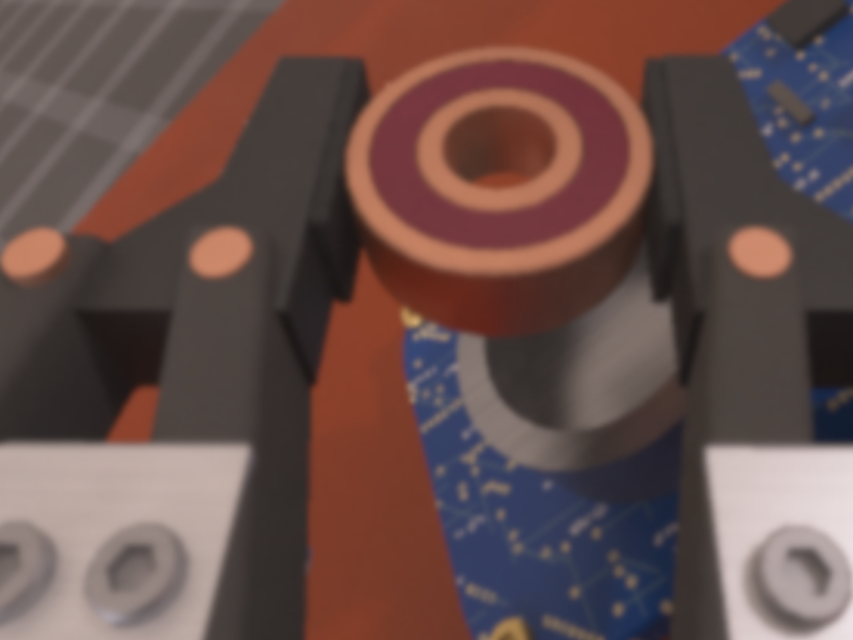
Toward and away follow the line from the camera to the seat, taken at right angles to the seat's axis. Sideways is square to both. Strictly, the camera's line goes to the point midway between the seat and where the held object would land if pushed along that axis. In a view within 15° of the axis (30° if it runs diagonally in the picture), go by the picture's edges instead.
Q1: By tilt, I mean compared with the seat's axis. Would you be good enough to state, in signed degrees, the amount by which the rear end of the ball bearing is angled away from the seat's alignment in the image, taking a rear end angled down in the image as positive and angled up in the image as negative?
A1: -26.0°

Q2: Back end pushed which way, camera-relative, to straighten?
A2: Away from the camera.

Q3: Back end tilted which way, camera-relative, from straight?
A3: Toward the camera.

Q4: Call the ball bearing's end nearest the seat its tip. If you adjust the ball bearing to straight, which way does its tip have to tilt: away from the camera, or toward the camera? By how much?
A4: Toward the camera, 20.6 degrees

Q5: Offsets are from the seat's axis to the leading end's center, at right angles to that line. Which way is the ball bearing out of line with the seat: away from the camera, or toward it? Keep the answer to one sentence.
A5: It is out of line away from the camera.

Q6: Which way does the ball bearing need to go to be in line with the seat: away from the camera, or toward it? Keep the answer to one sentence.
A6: It needs to go toward the camera.

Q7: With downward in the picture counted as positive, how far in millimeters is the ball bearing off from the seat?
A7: -1 mm

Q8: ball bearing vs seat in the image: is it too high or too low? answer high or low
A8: high

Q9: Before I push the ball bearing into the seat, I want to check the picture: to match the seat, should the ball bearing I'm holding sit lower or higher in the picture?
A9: lower
